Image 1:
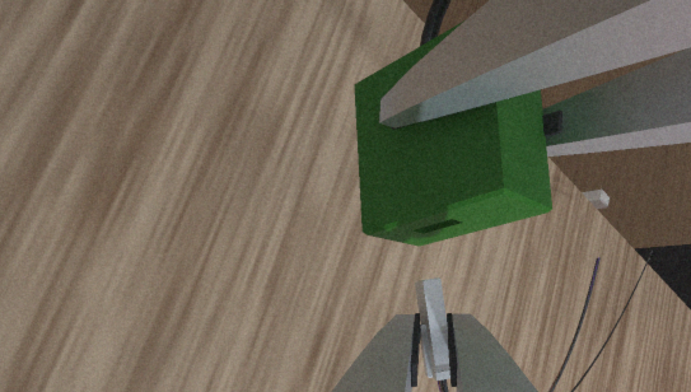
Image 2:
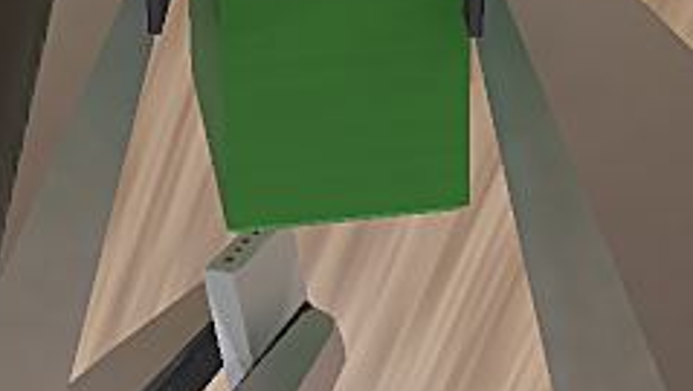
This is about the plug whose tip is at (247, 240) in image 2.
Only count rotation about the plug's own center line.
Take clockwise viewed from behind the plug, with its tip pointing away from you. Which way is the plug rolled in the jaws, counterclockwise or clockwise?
Clockwise
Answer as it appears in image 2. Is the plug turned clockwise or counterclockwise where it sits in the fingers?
Counterclockwise
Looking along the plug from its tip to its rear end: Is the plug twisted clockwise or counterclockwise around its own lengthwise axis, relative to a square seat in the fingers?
Counterclockwise
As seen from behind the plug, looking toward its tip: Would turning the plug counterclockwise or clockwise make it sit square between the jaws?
Counterclockwise
